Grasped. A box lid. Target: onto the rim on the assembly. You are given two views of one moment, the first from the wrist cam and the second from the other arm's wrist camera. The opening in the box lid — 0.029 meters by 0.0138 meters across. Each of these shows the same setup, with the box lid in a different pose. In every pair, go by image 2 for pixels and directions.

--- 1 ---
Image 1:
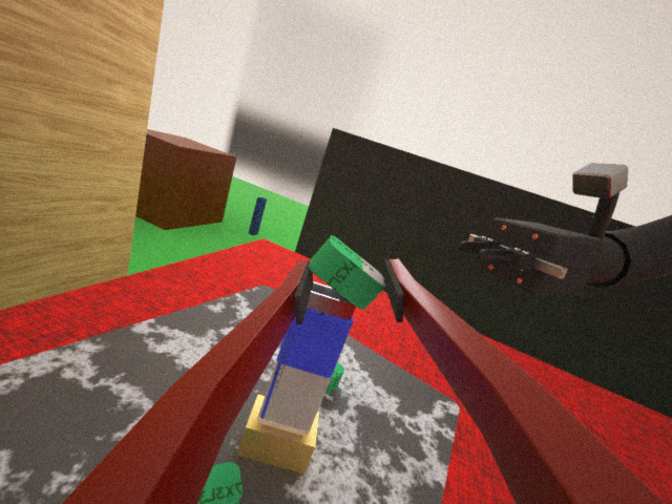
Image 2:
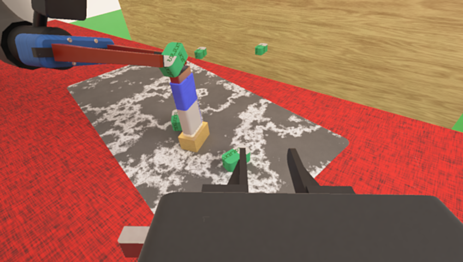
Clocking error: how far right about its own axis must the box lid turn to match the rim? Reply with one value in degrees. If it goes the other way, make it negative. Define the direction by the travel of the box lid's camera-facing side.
0

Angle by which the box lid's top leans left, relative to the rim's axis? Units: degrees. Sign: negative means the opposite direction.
12

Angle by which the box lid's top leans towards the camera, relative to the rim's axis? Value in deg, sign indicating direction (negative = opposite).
17
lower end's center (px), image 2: (175, 65)
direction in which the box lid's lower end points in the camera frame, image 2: [0.19, 0.48, 0.86]

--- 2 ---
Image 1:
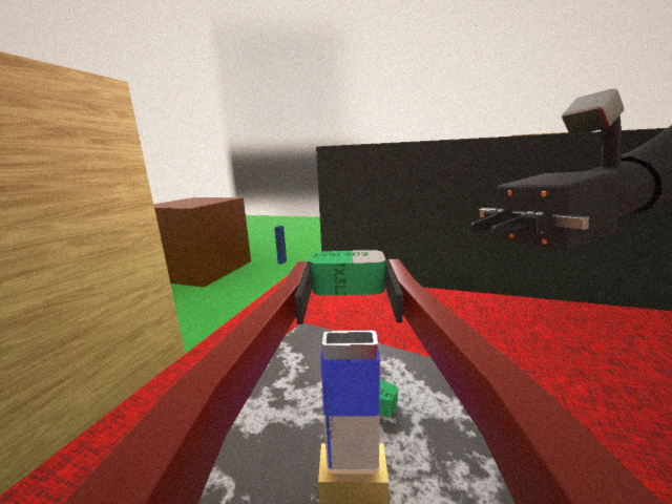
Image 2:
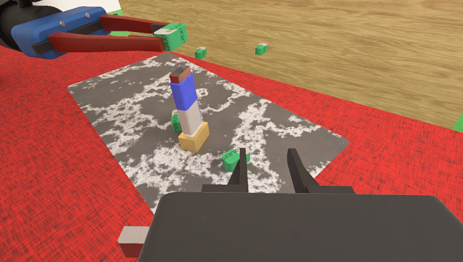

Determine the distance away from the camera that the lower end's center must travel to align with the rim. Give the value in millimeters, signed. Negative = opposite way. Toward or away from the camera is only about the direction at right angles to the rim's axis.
0

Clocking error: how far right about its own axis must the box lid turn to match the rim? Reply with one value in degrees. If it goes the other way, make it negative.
0

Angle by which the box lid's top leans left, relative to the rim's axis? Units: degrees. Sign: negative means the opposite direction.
0

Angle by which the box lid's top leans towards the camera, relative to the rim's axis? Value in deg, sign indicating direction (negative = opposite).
0
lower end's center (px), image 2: (173, 44)
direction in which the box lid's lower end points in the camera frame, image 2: [0.07, 0.76, 0.65]

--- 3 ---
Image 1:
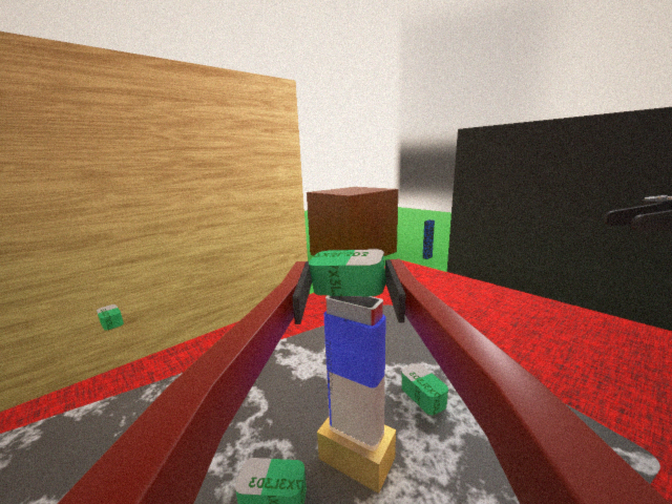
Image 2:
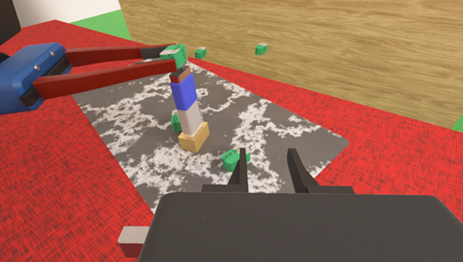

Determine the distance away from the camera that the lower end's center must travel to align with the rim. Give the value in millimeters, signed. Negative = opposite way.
-2

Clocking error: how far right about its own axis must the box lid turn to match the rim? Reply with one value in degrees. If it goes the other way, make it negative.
-15

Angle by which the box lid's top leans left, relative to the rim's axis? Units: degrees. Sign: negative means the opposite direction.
3

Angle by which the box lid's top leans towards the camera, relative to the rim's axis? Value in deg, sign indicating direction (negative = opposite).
-6
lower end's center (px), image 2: (176, 63)
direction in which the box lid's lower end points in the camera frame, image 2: [0.14, 0.80, 0.58]
